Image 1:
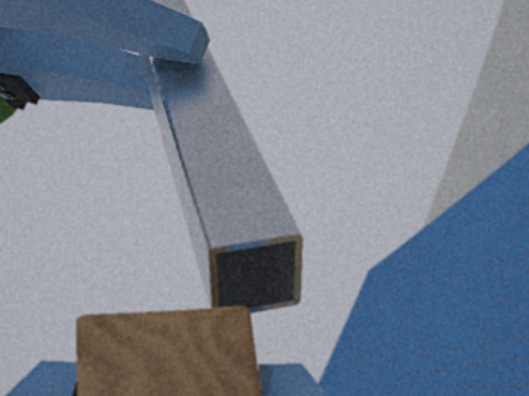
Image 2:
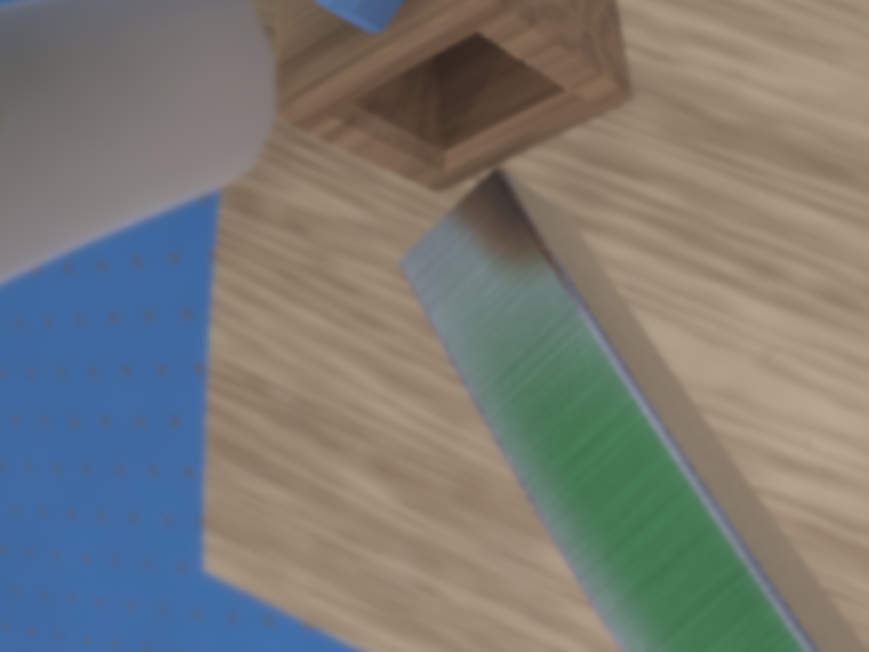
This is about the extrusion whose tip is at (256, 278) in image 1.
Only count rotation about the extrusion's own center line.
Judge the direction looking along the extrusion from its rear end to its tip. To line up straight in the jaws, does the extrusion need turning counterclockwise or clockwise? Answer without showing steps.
clockwise
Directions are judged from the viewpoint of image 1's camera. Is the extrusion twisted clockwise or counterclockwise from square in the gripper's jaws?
clockwise
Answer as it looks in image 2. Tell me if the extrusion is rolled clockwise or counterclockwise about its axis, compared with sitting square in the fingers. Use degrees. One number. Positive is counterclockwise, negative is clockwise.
+18
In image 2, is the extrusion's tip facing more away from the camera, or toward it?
away
